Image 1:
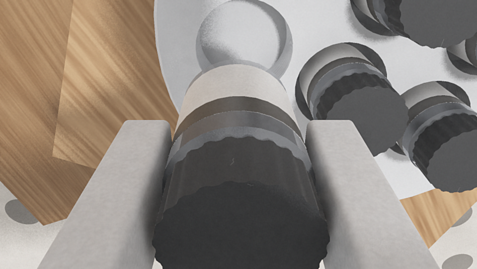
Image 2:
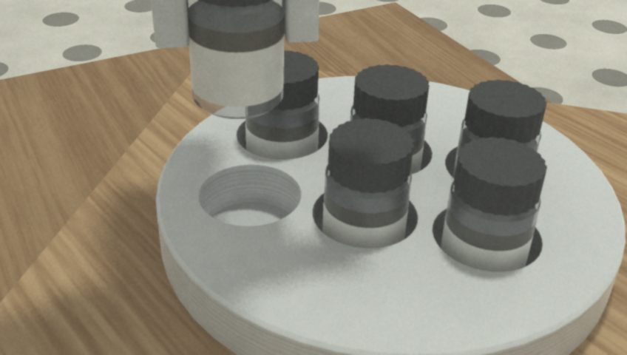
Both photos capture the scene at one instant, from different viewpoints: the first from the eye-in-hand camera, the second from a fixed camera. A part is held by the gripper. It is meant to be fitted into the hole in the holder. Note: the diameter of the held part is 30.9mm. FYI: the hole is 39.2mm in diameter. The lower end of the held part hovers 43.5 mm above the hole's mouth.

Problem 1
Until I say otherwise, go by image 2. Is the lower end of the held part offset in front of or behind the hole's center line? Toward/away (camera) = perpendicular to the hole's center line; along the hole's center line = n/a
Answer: in front
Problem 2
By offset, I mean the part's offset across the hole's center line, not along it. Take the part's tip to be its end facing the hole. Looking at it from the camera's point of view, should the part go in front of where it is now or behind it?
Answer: behind
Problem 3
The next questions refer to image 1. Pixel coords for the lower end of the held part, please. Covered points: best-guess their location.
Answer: [236, 107]
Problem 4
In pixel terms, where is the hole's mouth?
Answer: [244, 50]
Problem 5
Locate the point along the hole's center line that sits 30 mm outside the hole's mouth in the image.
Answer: [246, 78]
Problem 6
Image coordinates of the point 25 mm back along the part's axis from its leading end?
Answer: [237, 156]
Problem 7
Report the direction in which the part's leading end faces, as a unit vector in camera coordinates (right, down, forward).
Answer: [-0.02, -0.52, 0.85]
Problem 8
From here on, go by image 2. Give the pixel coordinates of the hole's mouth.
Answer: [250, 193]
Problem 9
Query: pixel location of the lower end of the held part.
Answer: [237, 98]
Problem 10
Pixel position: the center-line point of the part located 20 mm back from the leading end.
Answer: [236, 45]
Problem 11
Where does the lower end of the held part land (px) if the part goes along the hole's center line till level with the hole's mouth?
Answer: [241, 200]
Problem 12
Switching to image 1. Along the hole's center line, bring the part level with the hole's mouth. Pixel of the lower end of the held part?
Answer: [235, 59]
